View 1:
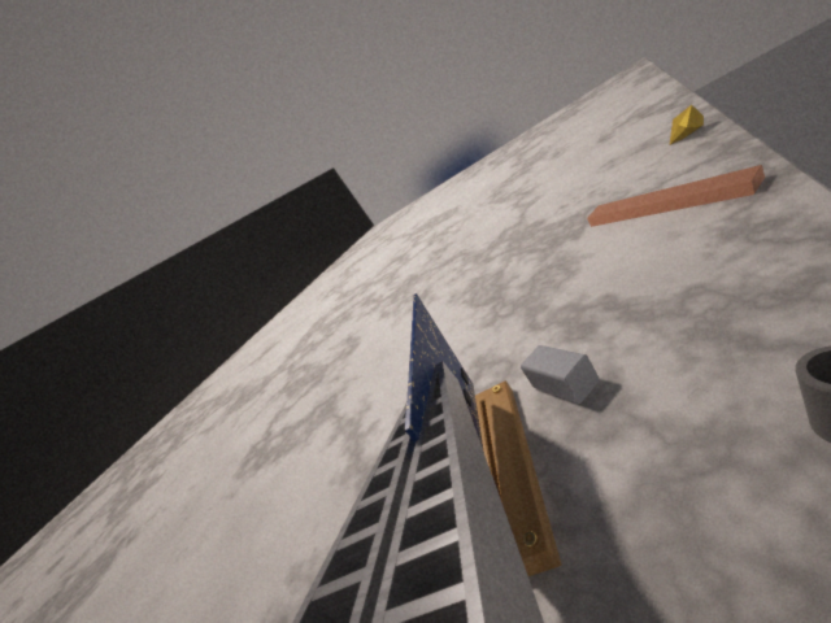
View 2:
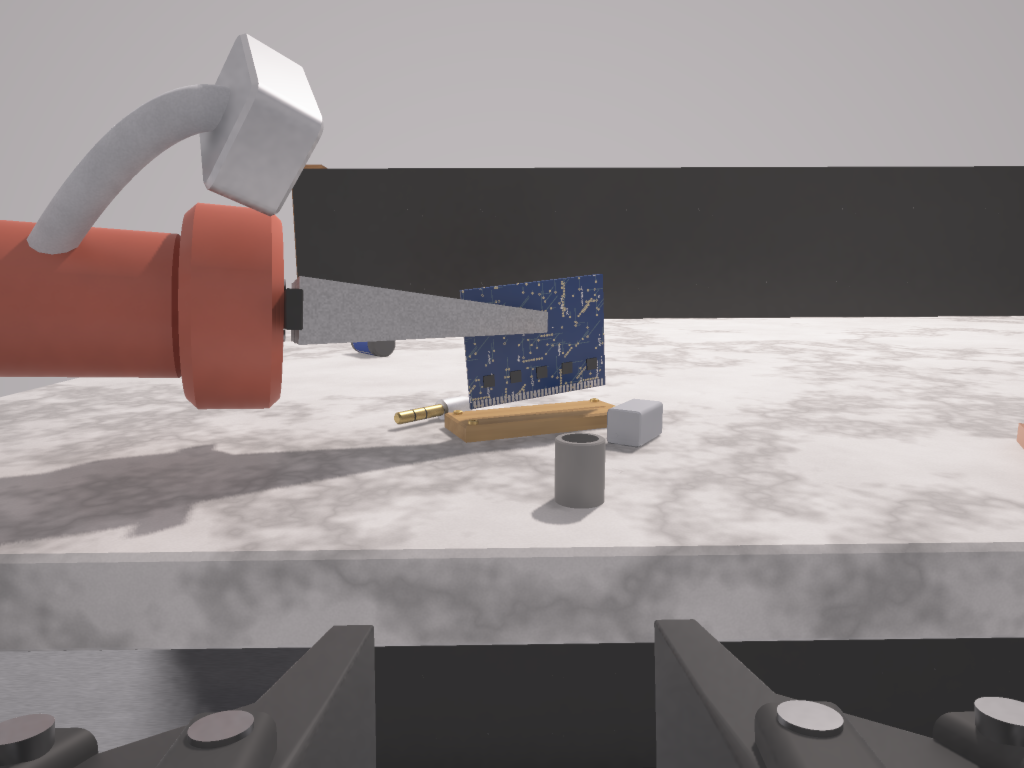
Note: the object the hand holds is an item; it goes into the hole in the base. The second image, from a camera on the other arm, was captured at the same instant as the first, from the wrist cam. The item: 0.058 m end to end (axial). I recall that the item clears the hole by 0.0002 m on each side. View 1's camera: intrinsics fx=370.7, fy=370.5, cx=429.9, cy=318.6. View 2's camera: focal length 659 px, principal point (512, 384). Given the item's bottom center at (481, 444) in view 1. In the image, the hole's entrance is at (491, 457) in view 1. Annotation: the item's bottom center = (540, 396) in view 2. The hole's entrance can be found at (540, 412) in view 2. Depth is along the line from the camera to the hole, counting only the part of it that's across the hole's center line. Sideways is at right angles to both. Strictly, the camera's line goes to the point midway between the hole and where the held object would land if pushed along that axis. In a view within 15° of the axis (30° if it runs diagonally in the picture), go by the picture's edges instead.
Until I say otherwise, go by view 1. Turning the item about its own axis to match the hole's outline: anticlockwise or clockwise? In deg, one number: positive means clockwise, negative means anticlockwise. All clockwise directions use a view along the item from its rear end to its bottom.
-1
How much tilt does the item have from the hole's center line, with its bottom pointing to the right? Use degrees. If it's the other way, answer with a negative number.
-3
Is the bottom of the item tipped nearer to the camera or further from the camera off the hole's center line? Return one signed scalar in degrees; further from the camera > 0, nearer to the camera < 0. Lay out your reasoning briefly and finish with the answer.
If it were straight, the item would be seen about 50° from end-on
It's seen about 42° from end-on
Its rear end leans 50 - 42 = 8° nearer to the camera, so its bottom points further from the camera
So: +8
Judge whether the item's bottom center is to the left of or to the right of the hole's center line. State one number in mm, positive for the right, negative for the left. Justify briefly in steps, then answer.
Bottom at (481, 444), hole at (491, 457)
Gap along the axis ≈ 8.2 mm
Pushed straight in, it lands at (490, 457)
Its miss has a component of 0.4 px to the left
Scale that way ≈ 2.39 px/mm
Offset = 0.4 / 2.39 = 0.2 mm
So: -0.2
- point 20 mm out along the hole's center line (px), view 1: (466, 426)
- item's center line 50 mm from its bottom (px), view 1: (423, 360)
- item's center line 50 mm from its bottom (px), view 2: (534, 298)
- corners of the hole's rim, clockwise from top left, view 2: (472, 418), (601, 406), (603, 407), (473, 419)
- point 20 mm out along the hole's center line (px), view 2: (540, 373)
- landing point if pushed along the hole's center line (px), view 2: (539, 412)
